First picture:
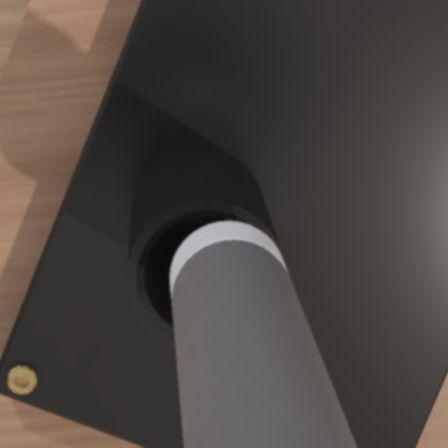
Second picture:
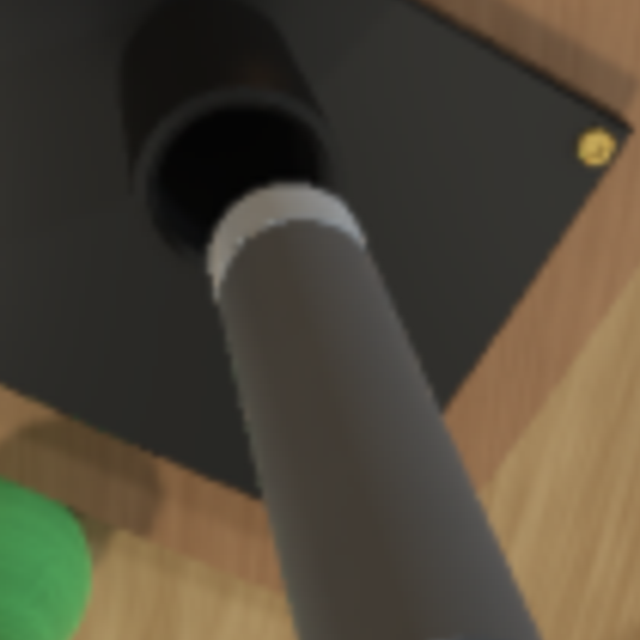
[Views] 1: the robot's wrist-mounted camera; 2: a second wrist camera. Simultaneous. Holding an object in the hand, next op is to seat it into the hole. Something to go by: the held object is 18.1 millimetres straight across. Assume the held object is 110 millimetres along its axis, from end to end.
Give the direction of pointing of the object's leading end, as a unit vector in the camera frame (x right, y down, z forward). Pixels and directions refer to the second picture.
[-0.14, -0.29, 0.95]
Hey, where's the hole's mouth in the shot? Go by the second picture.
x=240, y=188
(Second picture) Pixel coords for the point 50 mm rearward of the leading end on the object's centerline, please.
x=362, y=482
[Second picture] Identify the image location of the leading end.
x=285, y=251
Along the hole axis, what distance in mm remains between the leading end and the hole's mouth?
12.0 mm
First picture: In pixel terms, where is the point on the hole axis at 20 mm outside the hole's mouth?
x=211, y=321
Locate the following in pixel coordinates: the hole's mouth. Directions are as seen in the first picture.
x=206, y=279
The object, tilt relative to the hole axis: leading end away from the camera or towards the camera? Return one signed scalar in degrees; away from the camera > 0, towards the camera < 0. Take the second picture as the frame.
-1
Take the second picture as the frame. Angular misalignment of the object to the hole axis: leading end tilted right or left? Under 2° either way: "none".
none
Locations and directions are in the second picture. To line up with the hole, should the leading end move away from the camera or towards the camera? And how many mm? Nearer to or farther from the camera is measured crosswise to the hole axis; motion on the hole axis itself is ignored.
towards, 4.4 mm
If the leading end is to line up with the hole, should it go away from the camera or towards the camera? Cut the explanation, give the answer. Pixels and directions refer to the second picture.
towards
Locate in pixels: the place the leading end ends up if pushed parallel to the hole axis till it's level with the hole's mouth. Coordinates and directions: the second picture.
x=271, y=212
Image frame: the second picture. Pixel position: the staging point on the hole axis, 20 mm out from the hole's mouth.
x=261, y=254
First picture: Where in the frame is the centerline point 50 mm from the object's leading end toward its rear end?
x=259, y=412
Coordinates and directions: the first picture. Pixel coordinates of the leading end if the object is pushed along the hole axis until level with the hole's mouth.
x=223, y=253
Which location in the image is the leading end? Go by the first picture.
x=227, y=275
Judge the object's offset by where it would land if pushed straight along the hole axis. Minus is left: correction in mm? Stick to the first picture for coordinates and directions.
-3.4 mm
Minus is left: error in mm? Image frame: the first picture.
3.4 mm
